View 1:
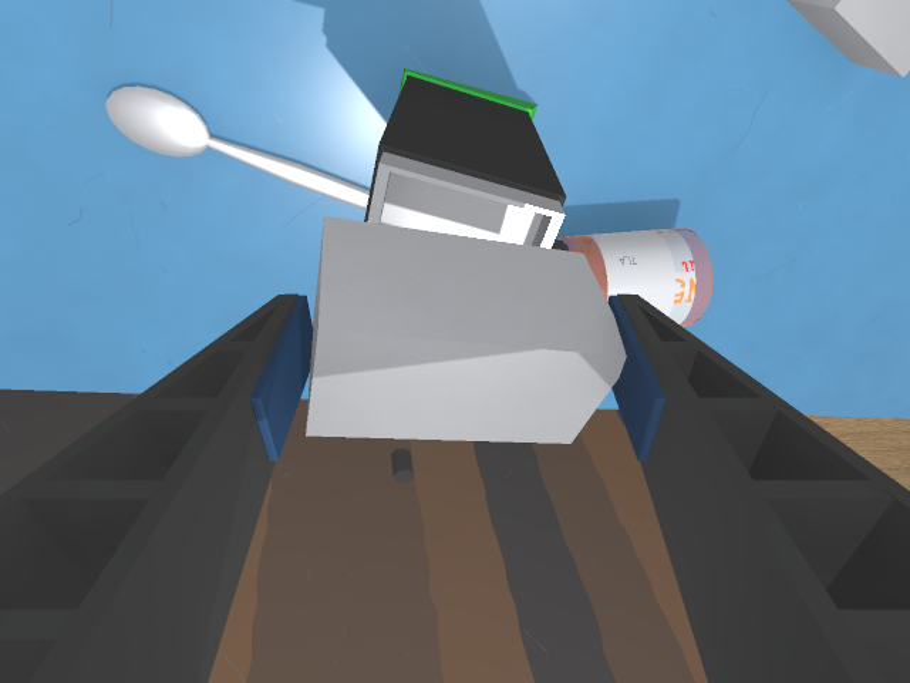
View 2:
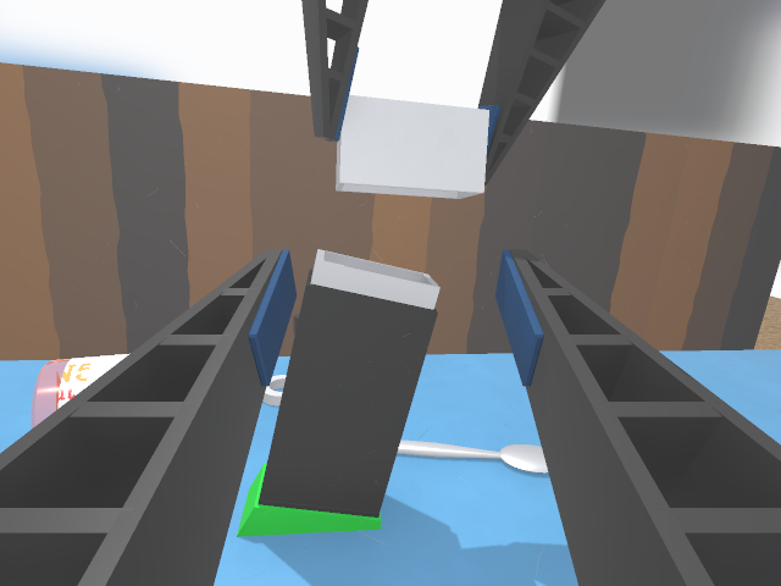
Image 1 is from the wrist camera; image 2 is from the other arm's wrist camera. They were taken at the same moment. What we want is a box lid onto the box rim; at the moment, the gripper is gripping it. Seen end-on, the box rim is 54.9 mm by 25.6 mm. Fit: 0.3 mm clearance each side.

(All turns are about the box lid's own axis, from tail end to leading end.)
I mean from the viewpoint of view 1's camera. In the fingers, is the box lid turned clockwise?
yes
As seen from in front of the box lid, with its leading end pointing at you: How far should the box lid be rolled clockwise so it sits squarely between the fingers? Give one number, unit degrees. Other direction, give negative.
15.2
